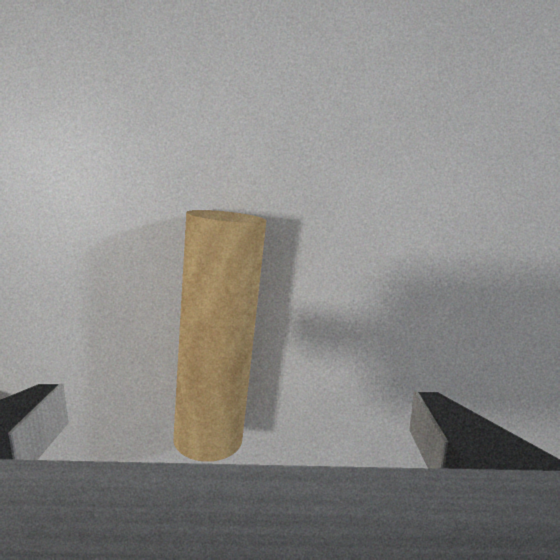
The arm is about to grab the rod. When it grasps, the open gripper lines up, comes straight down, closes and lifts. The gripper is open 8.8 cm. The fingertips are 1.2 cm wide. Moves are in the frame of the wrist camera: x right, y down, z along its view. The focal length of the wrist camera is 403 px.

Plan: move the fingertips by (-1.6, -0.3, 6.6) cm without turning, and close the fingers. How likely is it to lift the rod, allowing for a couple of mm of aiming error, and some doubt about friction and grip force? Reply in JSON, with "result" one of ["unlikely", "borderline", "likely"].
{"result": "unlikely"}

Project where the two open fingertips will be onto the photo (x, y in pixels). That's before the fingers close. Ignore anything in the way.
(111, 347) and (321, 351)

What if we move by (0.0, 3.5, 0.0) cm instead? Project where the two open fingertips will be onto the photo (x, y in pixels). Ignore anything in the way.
(66, 542) and (411, 549)

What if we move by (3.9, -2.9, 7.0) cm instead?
(243, 286) and (448, 290)

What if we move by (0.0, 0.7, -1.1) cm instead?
(39, 449) and (427, 457)

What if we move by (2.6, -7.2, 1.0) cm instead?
(179, 135) and (493, 141)
